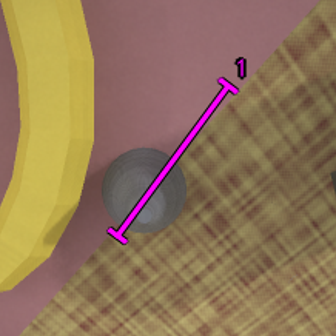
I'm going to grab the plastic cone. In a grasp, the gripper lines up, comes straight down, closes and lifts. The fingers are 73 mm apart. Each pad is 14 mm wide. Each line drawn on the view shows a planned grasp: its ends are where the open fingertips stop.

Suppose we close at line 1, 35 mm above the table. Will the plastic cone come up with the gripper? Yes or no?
Yes
